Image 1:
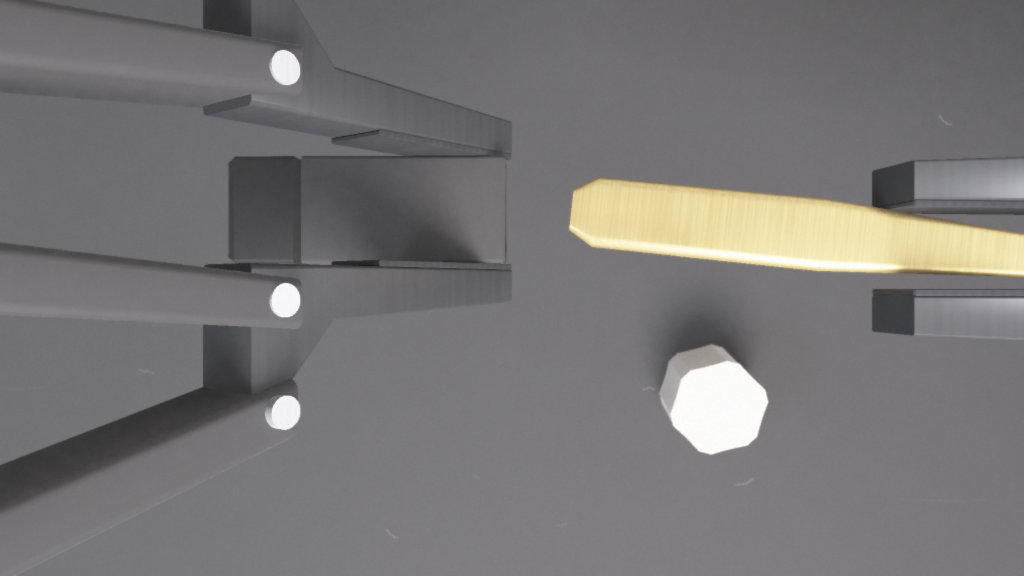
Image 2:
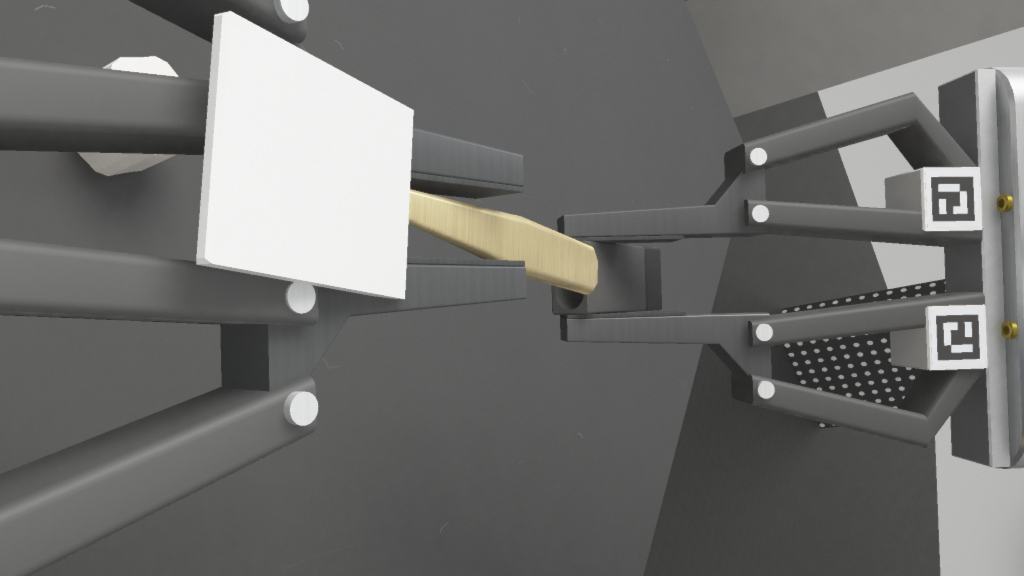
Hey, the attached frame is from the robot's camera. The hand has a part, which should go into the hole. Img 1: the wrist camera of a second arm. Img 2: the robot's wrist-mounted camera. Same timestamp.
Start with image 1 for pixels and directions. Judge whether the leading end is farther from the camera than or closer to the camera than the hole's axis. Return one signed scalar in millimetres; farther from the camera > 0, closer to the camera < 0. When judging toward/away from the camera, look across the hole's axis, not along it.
-13.1

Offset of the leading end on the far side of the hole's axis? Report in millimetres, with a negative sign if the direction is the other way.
-13.1

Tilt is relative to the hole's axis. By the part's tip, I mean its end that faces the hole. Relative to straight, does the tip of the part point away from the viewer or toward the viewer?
away

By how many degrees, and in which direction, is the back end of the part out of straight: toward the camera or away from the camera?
6°, toward the camera

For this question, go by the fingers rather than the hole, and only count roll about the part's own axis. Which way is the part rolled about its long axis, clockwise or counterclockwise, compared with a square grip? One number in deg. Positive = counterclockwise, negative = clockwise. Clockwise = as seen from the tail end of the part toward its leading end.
-1

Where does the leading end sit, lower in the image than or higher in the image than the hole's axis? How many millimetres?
0.4 mm higher

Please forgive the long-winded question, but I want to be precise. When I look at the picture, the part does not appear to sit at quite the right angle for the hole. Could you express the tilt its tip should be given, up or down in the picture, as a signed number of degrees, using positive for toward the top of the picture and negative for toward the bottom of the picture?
-6°

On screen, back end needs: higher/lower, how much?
Higher, 6°

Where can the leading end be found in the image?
[572, 209]

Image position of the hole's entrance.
[505, 211]

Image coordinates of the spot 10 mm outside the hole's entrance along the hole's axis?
[560, 211]

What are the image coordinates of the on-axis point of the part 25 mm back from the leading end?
[724, 224]

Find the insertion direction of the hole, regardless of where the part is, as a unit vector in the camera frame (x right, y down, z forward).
[-1.00, 0.00, 0.02]

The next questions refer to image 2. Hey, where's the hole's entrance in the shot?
[568, 278]

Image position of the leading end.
[593, 272]

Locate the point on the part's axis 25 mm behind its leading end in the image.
[550, 256]

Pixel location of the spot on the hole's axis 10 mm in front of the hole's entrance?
[549, 277]

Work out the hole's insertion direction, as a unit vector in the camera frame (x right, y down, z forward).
[0.54, 0.00, 0.84]

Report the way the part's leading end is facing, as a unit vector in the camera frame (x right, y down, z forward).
[0.45, 0.12, 0.88]

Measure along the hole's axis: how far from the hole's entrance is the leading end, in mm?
11.5 mm

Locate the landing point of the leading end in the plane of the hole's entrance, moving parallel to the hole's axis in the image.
[614, 272]

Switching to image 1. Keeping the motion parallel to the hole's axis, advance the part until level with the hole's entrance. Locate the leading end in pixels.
[503, 209]
